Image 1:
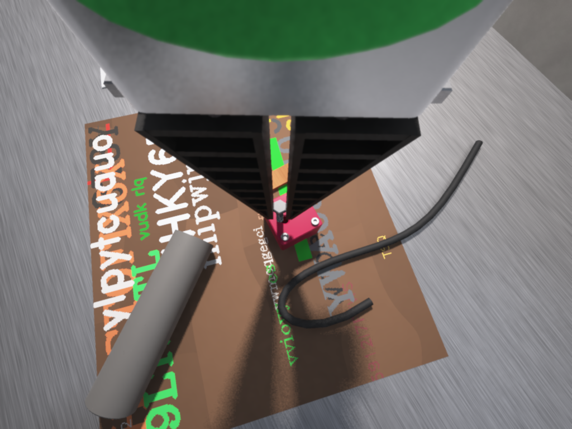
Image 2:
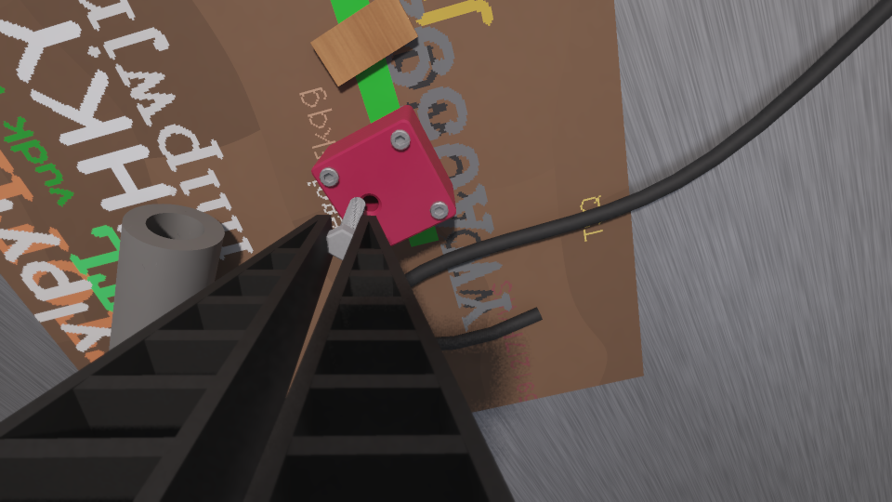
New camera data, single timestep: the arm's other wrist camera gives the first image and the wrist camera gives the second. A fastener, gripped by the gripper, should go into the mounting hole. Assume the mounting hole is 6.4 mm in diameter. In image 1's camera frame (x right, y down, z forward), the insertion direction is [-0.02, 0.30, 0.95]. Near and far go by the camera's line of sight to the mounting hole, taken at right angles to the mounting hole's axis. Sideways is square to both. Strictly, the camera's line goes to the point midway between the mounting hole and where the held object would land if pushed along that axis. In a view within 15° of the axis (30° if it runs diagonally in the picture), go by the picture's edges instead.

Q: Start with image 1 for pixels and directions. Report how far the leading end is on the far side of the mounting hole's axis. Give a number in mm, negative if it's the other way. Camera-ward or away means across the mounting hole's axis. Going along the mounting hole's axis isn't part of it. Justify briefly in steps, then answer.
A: Image 1: leading end at (279, 219), mounting hole at (284, 219)
Image 2: leading end at (357, 204), mounting hole at (369, 204)
Let g be the gap along the axis, d the offset away from image 1's camera, and s the offset to the right in image 1
s ≈ -4.4 mm
In image 1 it looks 0.0 mm out along the axis: 0.27 g + 0.96 d + 0.04 s = 0.0
In image 2 it looks 1.2 mm out along the axis: 0.38 g - 0.88 d - 0.27 s = 1.2
Solving: g = 0.3 mm, d = 0.1 mm
Answer: 0.1
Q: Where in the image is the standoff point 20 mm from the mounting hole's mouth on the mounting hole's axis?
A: (285, 212)
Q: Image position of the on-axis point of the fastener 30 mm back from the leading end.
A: (279, 208)
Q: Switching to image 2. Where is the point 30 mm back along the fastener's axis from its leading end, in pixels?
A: (344, 239)
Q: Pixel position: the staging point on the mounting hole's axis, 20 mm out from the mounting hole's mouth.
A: (363, 227)
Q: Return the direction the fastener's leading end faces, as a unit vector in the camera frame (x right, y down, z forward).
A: [-0.03, -0.45, 0.89]
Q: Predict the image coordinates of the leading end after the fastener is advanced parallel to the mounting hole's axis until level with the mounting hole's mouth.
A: (357, 204)
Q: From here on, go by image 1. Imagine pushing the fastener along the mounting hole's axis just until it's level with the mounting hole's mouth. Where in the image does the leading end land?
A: (279, 219)
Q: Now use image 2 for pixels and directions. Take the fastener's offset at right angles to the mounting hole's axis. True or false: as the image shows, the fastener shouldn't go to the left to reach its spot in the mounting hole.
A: True
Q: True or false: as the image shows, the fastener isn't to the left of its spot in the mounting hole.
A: False
